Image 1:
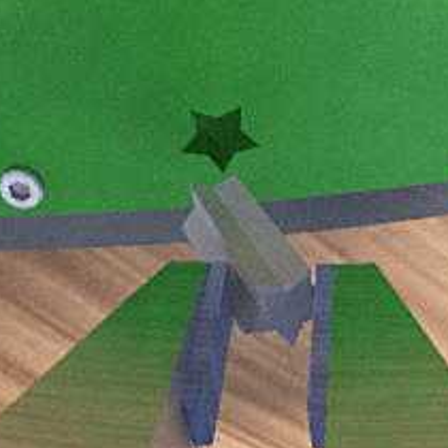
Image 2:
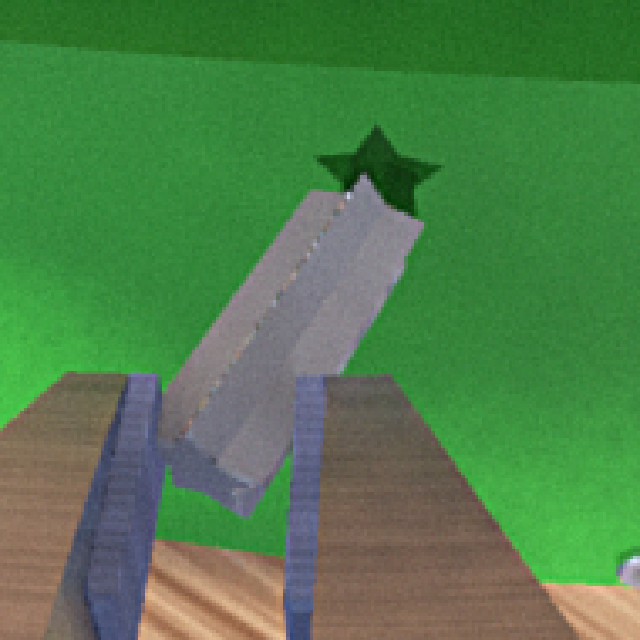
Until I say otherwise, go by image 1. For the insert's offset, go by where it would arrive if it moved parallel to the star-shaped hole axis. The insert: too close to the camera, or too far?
Too far
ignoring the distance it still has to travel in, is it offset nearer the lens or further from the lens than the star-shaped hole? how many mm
further from the lens, 4.2 mm
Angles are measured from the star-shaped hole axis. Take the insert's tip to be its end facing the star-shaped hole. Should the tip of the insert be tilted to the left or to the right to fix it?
The tip should be tilted to the right.
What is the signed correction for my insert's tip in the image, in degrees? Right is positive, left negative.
16.4°
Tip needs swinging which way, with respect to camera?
Toward the camera.
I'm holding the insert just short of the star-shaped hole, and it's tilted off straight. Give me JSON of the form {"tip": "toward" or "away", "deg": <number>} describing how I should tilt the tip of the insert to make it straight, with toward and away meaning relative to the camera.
{"tip": "toward", "deg": 8.8}
